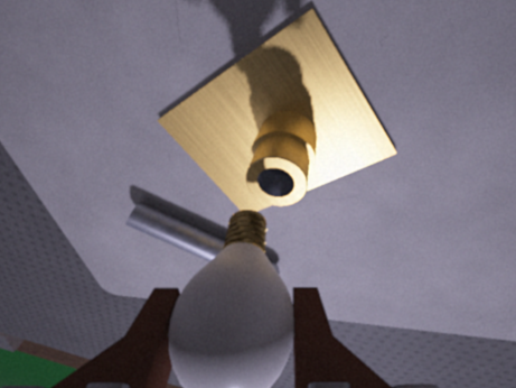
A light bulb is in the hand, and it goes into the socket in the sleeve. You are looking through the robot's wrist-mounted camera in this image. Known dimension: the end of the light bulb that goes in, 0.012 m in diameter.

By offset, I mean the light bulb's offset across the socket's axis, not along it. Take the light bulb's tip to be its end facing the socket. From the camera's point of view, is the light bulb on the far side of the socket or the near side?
The far side
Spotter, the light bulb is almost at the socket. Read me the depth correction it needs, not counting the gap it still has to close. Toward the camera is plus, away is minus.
+7.9 mm
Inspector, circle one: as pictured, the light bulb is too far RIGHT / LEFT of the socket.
Left
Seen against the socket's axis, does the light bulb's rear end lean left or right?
right
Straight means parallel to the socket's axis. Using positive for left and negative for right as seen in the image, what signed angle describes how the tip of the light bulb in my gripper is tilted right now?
9°
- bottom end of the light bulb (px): (248, 222)
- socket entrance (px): (275, 183)
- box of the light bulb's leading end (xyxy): [229, 208, 266, 234]
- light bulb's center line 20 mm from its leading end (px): (239, 287)
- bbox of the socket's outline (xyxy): [257, 167, 294, 197]
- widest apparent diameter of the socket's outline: 38 px
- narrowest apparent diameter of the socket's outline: 29 px
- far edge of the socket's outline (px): (271, 196)
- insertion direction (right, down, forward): [0.15, -0.48, 0.86]
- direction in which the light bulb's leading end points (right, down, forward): [0.00, -0.49, 0.87]
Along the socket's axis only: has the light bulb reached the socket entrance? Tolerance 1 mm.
no
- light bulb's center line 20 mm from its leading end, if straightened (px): (226, 286)
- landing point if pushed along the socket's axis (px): (257, 195)
